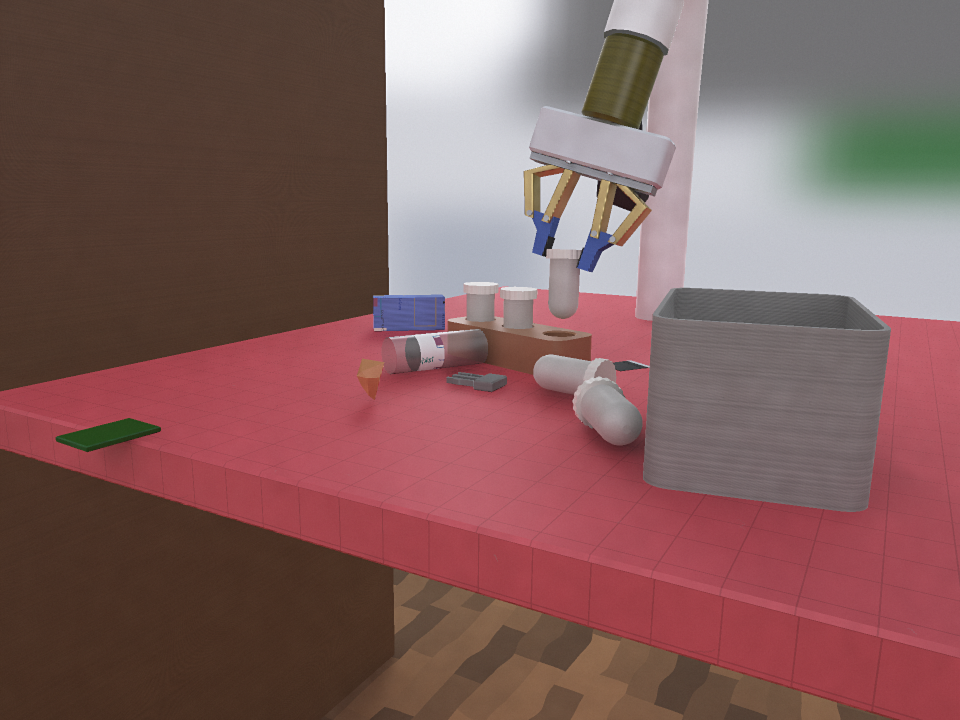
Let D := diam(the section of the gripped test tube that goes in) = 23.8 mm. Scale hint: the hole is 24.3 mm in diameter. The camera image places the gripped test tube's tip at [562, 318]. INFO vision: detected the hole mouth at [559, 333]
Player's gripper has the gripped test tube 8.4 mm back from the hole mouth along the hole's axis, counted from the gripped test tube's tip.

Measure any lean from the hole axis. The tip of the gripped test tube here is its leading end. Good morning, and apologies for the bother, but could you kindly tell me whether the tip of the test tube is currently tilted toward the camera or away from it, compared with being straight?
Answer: Toward
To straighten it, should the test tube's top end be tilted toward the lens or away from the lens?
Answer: Toward the lens, 5 degrees.
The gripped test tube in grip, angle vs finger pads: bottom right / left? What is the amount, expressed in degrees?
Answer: Right, 16°
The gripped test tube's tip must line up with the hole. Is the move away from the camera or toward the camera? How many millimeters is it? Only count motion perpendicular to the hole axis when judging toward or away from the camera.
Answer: Can't tell exactly from this view: probably between 24.0 mm toward and 6.0 mm toward. A closer look or another angle would help.
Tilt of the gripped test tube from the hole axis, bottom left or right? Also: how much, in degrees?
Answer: 0°
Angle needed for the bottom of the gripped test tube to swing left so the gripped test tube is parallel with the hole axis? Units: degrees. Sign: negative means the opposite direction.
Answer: 0
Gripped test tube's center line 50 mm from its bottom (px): [565, 254]
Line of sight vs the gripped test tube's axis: 86°
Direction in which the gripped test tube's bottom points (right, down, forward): [-0.03, 0.99, 0.12]
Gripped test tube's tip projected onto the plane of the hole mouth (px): [562, 329]
